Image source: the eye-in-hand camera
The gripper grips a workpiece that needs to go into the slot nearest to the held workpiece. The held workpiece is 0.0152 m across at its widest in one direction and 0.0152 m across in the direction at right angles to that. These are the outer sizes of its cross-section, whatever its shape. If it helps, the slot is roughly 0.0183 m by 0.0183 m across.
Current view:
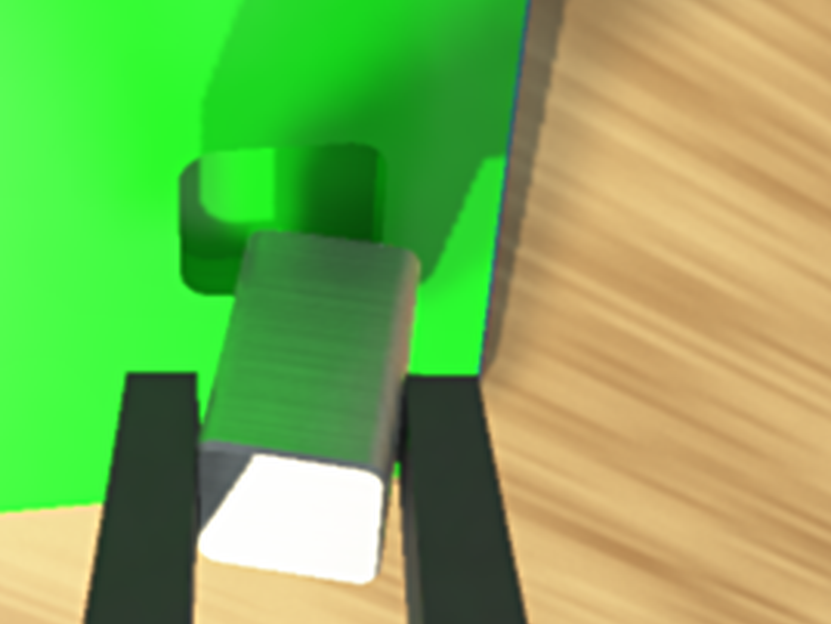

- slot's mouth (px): [281, 222]
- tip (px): [332, 293]
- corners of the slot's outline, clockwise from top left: [176, 155], [390, 139], [379, 284], [180, 300]
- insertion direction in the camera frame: [-0.12, -0.60, 0.79]
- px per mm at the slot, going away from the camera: 7.8
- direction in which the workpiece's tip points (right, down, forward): [0.17, -0.58, 0.79]
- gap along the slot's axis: 2.2 mm
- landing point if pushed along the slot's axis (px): [328, 274]
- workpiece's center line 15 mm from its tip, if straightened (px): [357, 431]
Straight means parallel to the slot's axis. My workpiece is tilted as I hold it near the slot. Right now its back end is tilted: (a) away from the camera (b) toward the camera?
b
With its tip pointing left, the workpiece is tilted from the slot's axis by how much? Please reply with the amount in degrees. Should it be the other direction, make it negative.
-16
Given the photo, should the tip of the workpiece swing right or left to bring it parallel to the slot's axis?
left
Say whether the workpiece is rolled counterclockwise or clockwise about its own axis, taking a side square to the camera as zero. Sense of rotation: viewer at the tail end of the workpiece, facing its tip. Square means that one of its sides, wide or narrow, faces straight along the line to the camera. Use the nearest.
counterclockwise
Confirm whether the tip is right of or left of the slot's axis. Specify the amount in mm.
right, 3.3 mm
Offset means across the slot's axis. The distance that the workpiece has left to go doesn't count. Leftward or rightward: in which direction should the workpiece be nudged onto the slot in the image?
Leftward
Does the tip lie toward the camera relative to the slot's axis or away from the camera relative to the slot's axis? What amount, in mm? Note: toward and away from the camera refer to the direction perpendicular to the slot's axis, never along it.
away, 7.9 mm
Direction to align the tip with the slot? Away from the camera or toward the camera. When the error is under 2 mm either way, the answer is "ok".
toward
